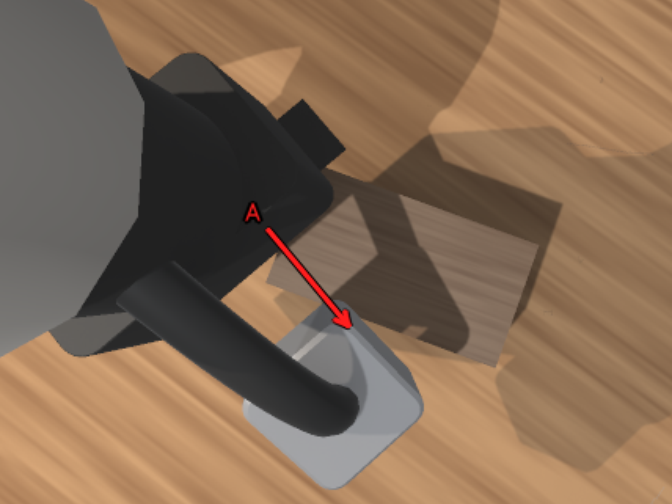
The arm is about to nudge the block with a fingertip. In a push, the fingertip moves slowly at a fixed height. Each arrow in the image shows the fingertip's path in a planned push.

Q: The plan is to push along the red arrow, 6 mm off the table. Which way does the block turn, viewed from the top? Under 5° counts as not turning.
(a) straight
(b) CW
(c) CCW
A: c
